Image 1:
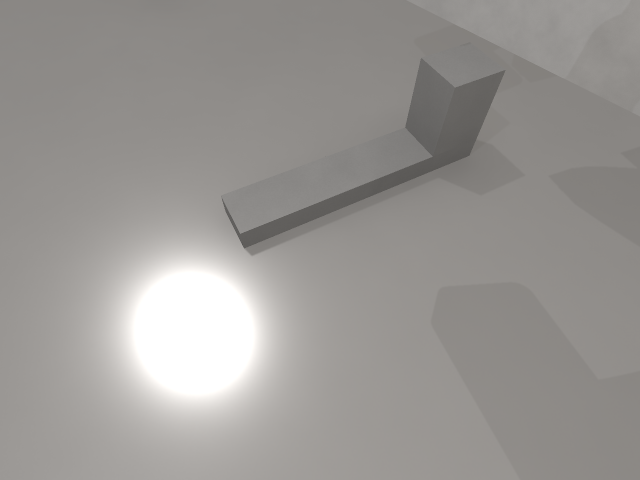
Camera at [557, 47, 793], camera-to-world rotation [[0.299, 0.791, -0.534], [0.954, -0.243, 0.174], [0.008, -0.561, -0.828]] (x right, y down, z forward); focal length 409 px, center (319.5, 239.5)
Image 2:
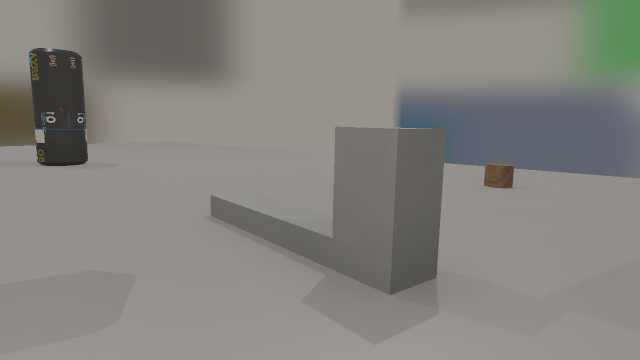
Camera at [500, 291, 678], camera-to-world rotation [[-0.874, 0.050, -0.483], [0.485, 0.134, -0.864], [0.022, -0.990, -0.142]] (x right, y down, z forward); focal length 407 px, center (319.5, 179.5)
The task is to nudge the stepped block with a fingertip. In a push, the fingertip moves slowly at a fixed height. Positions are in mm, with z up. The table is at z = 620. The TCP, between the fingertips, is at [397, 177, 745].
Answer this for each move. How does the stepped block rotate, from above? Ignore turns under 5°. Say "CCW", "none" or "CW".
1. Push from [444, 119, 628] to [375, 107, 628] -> CW
